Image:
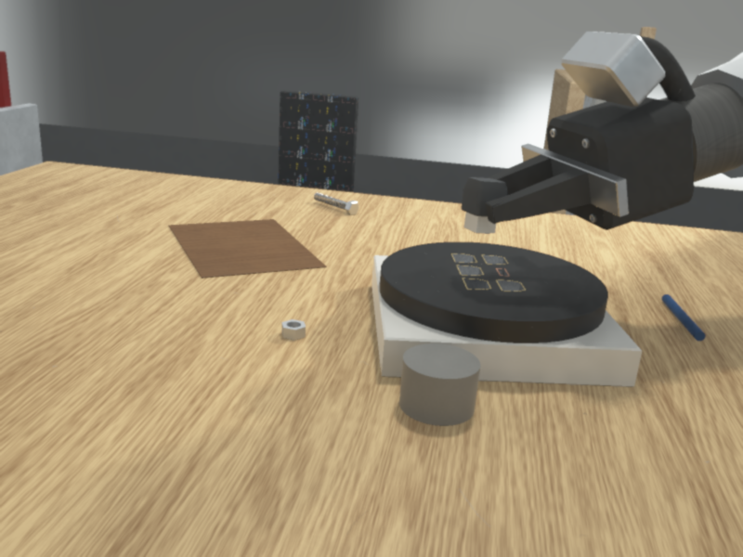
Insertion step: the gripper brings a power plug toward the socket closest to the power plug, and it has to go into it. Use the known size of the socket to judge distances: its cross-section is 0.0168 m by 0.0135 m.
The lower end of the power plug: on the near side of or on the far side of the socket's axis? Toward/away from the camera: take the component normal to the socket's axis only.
Far side

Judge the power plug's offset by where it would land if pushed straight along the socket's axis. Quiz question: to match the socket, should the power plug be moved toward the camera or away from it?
Toward it

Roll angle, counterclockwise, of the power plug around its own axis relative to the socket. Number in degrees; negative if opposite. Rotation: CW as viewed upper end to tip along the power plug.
+14.6

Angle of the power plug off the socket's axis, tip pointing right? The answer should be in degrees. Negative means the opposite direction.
-0.5

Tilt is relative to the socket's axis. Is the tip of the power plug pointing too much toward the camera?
Yes

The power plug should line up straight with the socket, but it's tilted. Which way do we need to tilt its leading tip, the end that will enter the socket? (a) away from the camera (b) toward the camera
a

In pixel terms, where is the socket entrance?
(476, 284)

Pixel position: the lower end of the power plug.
(480, 231)

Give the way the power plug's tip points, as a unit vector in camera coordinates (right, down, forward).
[-0.09, 0.97, 0.24]

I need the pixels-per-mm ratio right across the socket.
1.8

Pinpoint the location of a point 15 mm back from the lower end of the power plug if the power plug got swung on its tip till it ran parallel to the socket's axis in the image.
(483, 205)

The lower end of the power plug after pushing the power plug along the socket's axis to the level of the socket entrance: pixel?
(474, 281)
